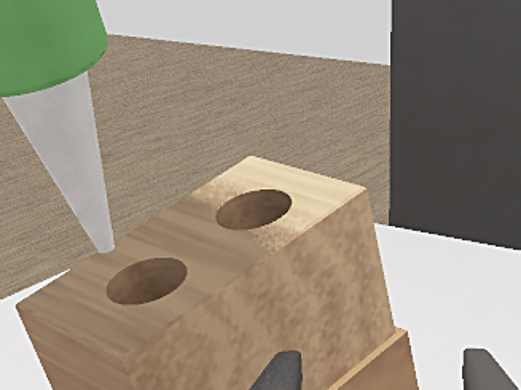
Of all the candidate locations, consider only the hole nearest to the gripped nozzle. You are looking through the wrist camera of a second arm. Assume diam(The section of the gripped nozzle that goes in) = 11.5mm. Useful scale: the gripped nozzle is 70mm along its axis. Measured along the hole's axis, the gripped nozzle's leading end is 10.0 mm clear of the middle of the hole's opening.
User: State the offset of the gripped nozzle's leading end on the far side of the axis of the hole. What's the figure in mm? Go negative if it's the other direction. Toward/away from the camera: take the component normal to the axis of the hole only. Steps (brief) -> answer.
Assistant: Tip at (106, 248), hole at (146, 280)
Gap along the axis ≈ 10.0 mm
Pushed straight in, it lands at (128, 308)
Its miss has a component of 20.2 px toward the camera
Scale that way ≈ 3.5 px/mm
Offset = 20.2 / 3.5 = 5.8 mm
Answer: -5.8
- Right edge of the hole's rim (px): (186, 267)
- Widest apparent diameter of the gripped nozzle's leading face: 17 px
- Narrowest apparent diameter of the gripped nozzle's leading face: 8 px
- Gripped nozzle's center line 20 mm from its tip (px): (55, 113)
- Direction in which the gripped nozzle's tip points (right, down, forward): [0.19, 0.78, 0.59]
